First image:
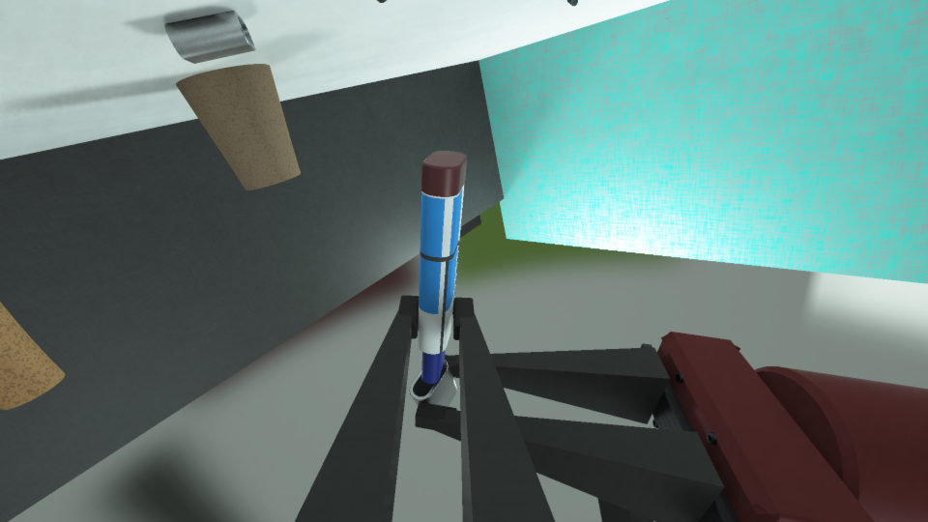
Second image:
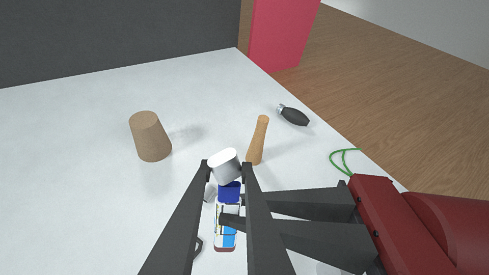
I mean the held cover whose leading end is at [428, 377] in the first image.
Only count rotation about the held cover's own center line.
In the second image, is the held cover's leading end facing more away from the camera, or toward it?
away

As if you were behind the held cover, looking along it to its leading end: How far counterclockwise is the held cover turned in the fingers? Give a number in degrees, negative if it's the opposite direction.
+27

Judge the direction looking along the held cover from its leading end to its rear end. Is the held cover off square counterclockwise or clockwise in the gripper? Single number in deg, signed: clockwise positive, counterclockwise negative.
+27

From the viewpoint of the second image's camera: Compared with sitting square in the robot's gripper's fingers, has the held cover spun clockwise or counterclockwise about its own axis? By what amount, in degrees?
27° counterclockwise

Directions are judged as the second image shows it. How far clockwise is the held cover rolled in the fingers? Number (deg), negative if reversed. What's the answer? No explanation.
-27
